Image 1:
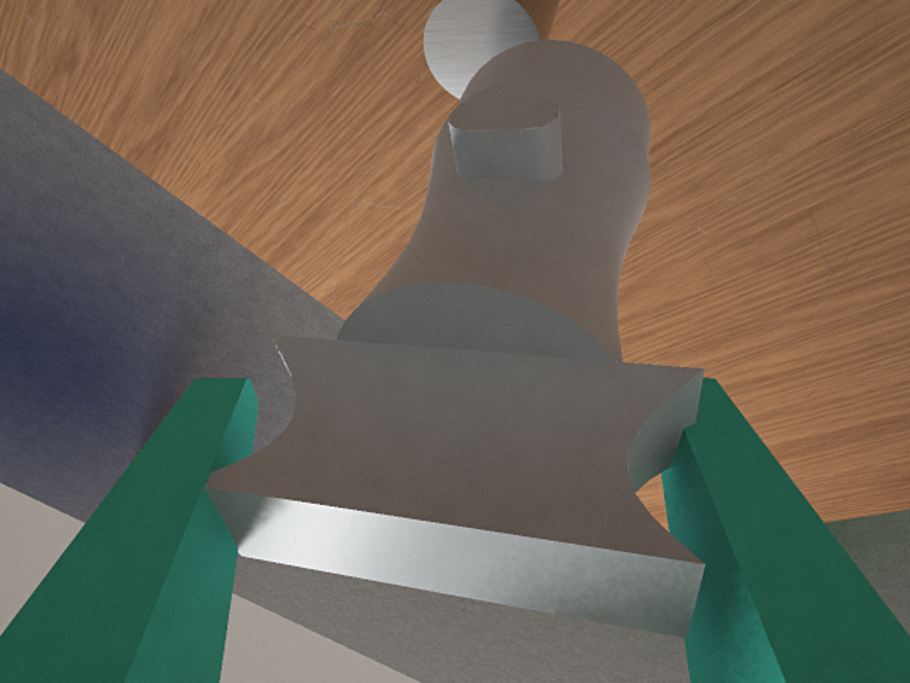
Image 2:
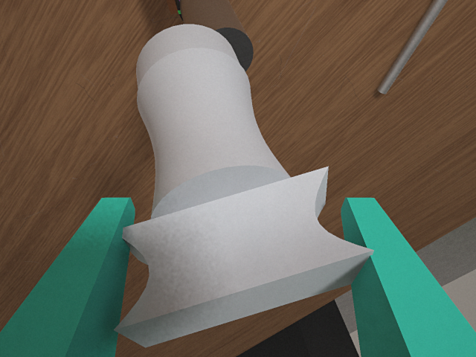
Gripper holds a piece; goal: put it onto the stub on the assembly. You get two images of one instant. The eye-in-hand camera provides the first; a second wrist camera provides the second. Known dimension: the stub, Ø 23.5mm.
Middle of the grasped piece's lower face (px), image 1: [550, 136]
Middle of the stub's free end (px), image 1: [481, 50]
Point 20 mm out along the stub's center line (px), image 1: [457, 105]
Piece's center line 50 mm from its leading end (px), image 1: [494, 332]
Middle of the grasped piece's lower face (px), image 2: [188, 72]
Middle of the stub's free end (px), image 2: [225, 56]
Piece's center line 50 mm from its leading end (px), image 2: [217, 182]
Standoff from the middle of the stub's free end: 17.3 mm
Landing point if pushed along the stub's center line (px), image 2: [181, 48]
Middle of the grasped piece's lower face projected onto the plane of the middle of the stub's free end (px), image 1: [563, 87]

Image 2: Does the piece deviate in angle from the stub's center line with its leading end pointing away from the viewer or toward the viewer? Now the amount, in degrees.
Toward, 3°

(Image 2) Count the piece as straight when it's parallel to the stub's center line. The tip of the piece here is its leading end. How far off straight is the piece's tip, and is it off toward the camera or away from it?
3°, toward the camera

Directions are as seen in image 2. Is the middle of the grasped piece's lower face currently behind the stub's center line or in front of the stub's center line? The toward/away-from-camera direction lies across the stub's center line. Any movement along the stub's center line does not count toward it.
In front

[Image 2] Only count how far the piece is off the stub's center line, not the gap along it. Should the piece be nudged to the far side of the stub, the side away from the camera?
Yes

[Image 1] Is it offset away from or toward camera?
Away

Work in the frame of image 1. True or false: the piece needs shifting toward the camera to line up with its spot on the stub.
True

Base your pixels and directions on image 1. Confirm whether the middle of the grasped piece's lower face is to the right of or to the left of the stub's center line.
Right

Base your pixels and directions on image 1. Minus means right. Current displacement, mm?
-17.6 mm
